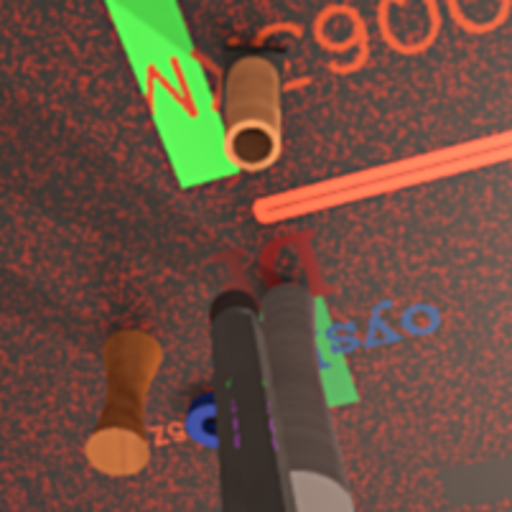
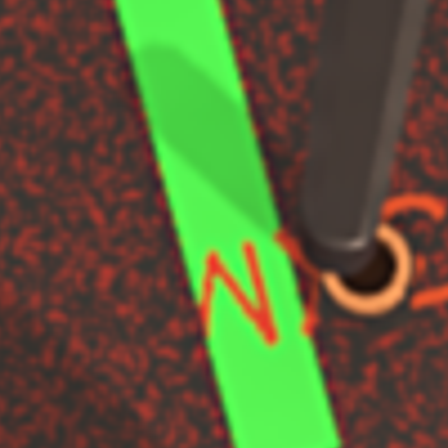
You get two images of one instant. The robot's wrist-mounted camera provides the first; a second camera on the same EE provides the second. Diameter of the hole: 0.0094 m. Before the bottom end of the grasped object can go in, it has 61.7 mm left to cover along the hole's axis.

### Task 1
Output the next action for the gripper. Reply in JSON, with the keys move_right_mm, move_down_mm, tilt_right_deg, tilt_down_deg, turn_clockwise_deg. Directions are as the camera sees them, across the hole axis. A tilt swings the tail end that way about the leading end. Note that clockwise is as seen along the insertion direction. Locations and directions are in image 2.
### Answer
{"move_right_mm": 3.0, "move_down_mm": -0.1, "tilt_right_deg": -4, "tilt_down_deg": 17, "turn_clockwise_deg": 0}
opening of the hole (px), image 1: (252, 145)
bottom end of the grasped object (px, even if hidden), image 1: (234, 311)
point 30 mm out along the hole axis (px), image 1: (251, 216)
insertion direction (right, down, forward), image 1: [0.08, -0.53, 0.85]
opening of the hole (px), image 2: (366, 265)
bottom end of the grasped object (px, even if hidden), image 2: (336, 242)
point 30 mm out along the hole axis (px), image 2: (364, 255)
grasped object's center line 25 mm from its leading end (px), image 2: (349, 159)
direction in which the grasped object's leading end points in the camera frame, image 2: [0.00, 0.37, 0.93]
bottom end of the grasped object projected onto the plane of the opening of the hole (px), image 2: (345, 266)
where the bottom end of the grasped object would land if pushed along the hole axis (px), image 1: (239, 146)
